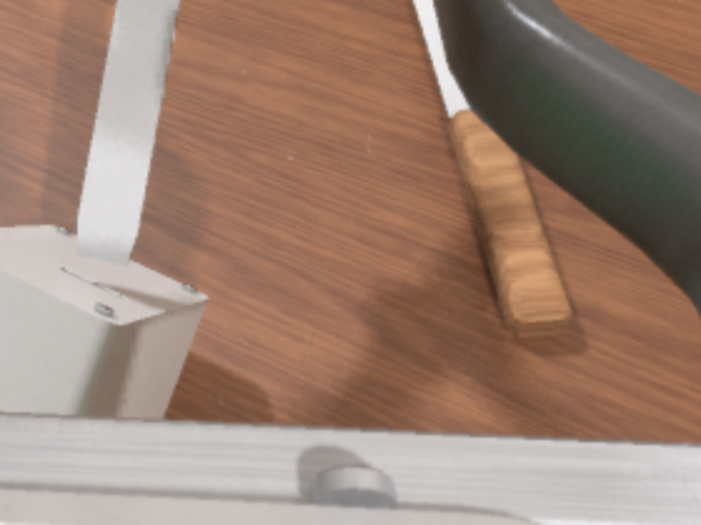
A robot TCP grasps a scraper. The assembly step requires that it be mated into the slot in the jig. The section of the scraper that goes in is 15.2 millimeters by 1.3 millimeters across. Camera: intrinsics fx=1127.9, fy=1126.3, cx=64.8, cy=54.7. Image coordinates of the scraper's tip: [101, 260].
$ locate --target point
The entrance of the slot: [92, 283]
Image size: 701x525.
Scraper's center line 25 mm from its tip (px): [120, 155]
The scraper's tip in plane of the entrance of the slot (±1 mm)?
No
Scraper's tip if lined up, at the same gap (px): [102, 257]
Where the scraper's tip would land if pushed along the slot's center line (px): [91, 286]
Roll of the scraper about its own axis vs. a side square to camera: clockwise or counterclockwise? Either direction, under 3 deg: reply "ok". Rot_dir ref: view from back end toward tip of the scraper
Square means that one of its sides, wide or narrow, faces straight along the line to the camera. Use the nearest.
Clockwise
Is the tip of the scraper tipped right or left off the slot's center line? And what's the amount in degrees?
10 deg right
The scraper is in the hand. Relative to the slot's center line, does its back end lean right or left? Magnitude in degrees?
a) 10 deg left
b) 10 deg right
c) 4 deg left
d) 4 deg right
a
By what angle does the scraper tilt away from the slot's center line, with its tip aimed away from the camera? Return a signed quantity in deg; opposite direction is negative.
-3
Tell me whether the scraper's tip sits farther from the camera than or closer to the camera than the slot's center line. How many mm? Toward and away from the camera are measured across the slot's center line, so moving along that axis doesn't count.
Hard to tell from this view: probably between 10.0 mm closer and 3.0 mm farther. A closer look or another angle would help.
